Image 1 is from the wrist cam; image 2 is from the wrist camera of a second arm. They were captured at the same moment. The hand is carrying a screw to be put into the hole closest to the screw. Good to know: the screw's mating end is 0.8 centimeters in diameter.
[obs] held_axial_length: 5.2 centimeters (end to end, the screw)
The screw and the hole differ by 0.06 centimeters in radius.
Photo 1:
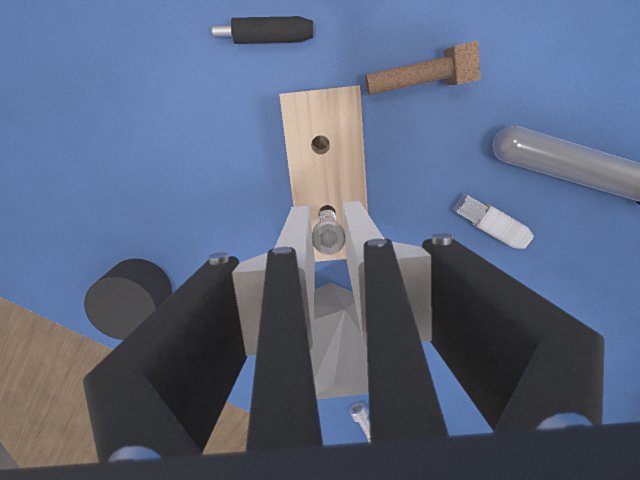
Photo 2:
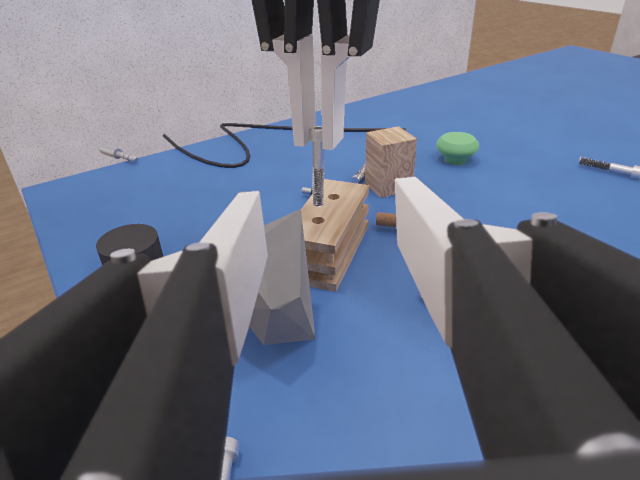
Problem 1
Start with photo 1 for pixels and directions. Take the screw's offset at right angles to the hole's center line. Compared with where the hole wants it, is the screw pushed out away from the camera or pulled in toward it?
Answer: Pulled in
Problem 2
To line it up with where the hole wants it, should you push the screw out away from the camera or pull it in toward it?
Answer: Push out
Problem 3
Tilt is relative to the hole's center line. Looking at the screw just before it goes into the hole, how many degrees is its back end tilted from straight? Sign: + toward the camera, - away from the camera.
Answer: +8°
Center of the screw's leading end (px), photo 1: x=327, y=217
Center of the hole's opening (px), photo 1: x=327, y=213
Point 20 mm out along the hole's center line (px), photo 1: x=328, y=225
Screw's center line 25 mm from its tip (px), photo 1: x=327, y=226
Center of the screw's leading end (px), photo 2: x=318, y=204
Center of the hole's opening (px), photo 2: x=318, y=220
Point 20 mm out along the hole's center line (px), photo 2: x=317, y=195
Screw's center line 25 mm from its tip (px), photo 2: x=318, y=169
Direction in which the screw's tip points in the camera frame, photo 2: [-0.01, 0.89, 0.45]
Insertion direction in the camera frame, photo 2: [0.03, 0.83, 0.56]
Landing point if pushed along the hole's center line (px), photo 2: x=318, y=219
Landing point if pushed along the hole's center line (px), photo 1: x=326, y=211
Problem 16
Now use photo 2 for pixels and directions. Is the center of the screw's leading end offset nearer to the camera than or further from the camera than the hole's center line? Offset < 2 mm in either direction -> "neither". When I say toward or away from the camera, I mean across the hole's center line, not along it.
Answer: neither
